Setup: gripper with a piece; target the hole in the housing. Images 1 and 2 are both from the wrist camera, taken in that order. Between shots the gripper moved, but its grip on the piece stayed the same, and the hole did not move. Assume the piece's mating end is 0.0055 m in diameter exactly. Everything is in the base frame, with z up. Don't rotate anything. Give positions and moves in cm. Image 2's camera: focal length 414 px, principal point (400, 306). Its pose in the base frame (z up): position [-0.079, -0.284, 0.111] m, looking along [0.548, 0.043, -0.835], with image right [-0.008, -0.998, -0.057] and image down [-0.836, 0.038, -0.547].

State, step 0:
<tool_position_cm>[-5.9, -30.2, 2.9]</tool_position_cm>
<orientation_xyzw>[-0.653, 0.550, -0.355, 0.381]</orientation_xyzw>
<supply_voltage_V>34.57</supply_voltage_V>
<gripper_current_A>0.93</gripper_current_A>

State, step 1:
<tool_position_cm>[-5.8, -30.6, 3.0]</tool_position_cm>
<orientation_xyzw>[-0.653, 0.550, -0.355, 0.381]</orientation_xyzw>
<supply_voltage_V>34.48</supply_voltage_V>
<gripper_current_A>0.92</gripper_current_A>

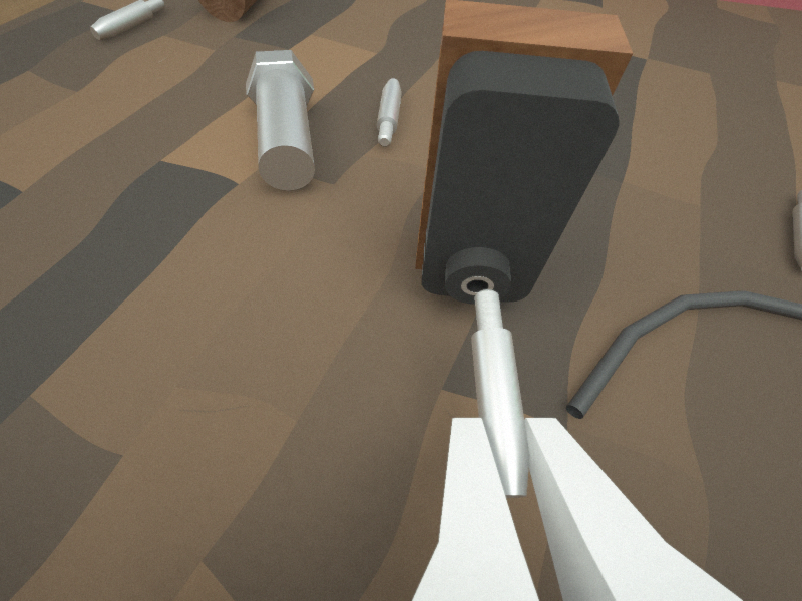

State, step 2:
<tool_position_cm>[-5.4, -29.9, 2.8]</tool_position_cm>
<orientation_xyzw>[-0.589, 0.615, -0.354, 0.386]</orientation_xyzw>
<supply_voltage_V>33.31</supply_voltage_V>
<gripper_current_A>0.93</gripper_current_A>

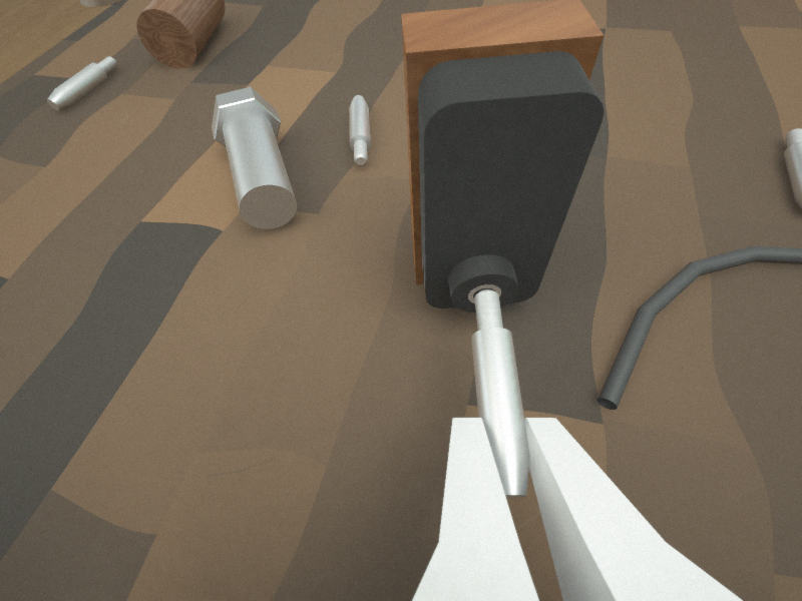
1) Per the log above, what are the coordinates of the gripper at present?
[-5.4, -29.9, 2.8]
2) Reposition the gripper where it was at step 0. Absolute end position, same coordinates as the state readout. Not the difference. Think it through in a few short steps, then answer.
Now at [-5.4, -29.9, 2.8]
Move by [-0.5, -0.3, 0.1]
x: -5.4 - 0.5 = -5.9
y: -29.9 - 0.3 = -30.2
z: 2.8 + 0.1 = 2.9
Answer: [-5.9, -30.2, 2.9]
